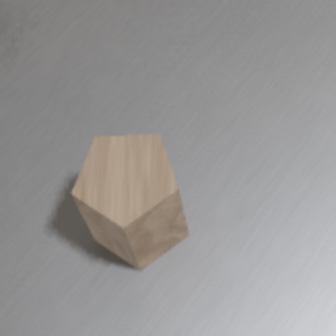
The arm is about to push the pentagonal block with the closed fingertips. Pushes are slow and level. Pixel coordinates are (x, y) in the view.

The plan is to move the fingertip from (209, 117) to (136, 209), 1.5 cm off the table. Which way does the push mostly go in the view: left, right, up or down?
down

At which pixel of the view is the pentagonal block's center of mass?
(134, 200)

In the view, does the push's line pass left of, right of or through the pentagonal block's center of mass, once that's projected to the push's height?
Through it

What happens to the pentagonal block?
It slides along with almost no turn.
